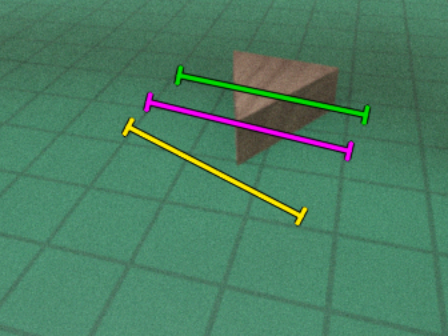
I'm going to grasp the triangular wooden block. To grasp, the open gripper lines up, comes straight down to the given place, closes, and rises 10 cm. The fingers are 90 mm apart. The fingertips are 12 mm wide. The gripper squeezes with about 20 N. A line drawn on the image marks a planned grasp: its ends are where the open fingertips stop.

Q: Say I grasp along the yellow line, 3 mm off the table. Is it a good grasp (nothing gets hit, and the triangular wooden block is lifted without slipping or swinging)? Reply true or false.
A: false
